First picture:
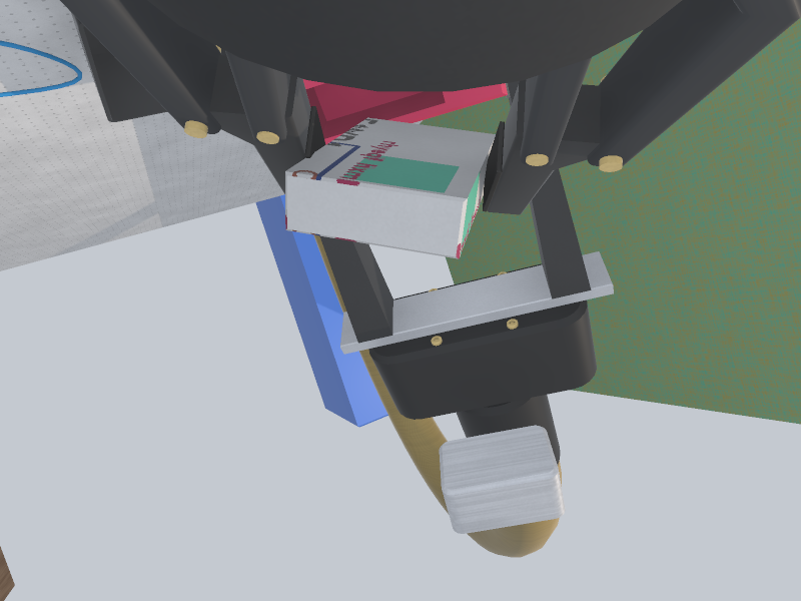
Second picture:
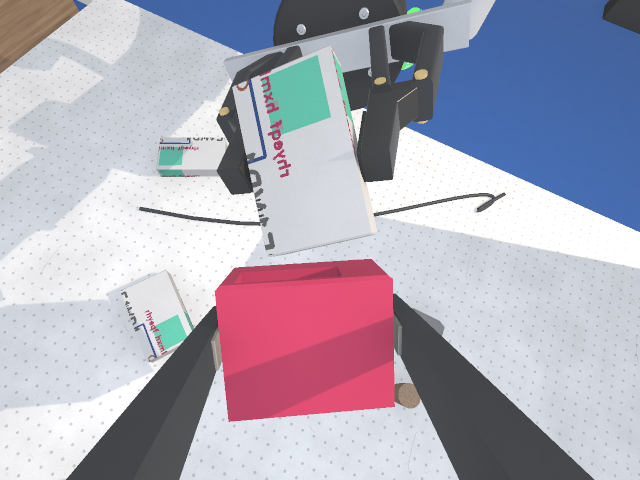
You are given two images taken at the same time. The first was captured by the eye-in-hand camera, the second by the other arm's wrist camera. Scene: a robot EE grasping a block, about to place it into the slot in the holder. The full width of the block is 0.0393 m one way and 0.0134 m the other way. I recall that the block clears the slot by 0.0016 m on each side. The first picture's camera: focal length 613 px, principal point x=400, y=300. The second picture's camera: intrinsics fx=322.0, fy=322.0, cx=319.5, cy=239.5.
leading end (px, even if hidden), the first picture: x=429, y=147
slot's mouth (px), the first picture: x=373, y=97
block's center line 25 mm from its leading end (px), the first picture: x=411, y=168
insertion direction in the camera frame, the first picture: [0.03, -0.58, 0.81]
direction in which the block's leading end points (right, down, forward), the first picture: [0.23, -0.44, 0.87]
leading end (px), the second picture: x=322, y=245
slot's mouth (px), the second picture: x=289, y=274
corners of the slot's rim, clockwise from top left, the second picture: x=241, y=272, x=337, y=266, x=342, y=276, x=233, y=283
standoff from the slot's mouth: 14.0 mm
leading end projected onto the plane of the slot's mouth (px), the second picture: x=324, y=282
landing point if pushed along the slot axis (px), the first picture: x=428, y=131
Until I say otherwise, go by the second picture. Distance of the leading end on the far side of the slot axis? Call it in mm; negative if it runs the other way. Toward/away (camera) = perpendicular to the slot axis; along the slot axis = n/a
-15.7
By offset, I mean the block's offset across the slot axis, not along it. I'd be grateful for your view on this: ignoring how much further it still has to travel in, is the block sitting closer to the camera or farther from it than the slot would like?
closer
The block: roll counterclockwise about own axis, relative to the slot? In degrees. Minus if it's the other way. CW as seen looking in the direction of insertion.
-21
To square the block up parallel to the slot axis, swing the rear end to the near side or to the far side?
near side
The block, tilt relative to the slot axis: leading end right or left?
right
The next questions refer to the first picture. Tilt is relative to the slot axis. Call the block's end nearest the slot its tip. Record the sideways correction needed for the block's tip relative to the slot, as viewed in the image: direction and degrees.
Left, 12°
